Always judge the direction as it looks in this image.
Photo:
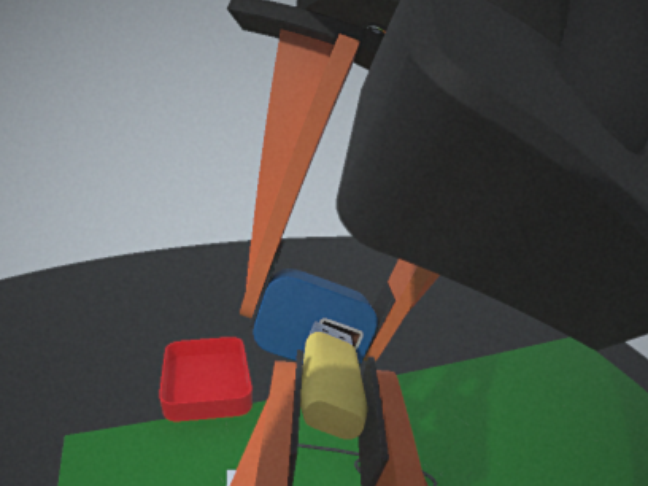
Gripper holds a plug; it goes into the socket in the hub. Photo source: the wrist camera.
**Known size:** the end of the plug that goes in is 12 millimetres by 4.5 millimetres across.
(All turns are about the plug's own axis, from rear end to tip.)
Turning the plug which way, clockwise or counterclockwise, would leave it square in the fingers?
counterclockwise
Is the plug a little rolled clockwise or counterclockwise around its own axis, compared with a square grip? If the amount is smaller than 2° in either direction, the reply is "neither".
clockwise
